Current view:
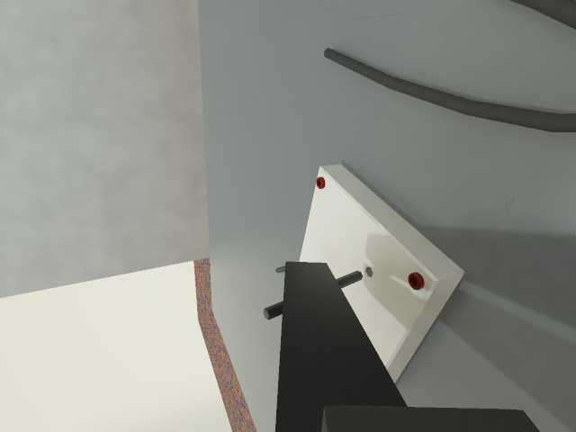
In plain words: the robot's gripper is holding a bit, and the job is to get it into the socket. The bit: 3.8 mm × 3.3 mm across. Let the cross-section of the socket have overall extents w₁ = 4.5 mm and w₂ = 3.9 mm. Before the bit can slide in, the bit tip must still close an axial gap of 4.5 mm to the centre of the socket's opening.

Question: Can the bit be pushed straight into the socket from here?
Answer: Not yet. Tilt the bit's tail end 6° toward the top of the picture and 5° further from the camera, pivoting on its tip. Then guide it straight in.

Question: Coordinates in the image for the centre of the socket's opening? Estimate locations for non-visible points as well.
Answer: (368, 272)

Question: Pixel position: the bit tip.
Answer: (359, 274)

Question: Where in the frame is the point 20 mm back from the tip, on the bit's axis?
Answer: (318, 292)

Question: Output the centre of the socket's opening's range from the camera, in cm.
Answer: 13.2 cm

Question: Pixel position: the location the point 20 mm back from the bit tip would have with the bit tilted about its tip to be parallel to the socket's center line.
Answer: (314, 287)
